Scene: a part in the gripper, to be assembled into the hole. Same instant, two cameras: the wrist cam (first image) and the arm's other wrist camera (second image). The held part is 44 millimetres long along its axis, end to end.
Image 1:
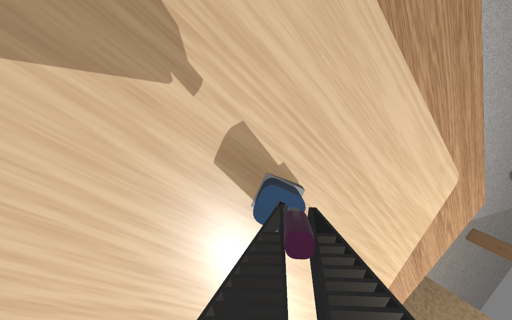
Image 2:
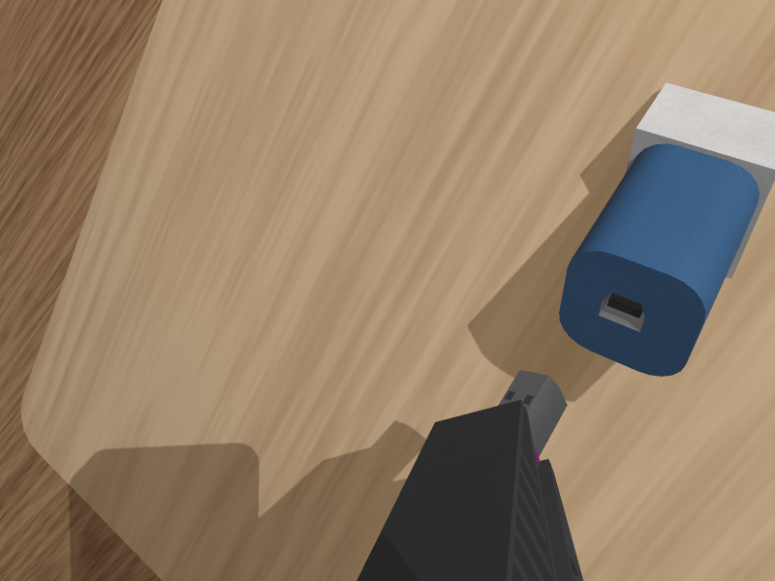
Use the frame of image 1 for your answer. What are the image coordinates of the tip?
(294, 215)
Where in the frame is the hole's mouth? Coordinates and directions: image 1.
(281, 209)
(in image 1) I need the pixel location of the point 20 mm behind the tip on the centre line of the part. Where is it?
(296, 225)
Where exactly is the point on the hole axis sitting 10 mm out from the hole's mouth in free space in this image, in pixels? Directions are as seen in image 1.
(281, 213)
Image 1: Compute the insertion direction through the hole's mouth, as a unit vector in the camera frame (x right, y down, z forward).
[0.06, -0.06, 1.00]
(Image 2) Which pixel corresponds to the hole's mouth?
(622, 311)
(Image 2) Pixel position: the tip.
(541, 385)
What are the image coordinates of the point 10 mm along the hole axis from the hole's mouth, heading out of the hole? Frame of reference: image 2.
(602, 348)
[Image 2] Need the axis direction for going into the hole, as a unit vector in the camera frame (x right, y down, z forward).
[0.54, -0.66, 0.53]
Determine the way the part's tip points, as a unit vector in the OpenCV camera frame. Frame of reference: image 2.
[0.54, -0.69, 0.49]
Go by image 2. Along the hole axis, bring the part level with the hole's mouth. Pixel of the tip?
(598, 287)
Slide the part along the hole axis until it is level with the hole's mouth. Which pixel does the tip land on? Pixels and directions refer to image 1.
(290, 203)
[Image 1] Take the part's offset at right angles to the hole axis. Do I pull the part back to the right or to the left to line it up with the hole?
left
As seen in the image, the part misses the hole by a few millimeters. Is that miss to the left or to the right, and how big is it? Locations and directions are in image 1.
To the right, 5.8 mm
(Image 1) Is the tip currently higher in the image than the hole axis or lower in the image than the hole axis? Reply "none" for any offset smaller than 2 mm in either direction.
higher
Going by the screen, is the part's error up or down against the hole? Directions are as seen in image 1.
The error is up on the screen.
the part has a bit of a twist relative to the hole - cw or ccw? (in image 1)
ccw
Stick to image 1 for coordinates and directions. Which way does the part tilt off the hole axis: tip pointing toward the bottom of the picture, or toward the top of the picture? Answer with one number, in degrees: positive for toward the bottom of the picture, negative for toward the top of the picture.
1.7
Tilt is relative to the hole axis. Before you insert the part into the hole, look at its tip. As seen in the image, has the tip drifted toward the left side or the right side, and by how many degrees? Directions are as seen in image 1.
The right side, 2.7 degrees
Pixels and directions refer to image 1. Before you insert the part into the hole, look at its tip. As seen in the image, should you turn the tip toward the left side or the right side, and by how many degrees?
The left side, 2.7 degrees
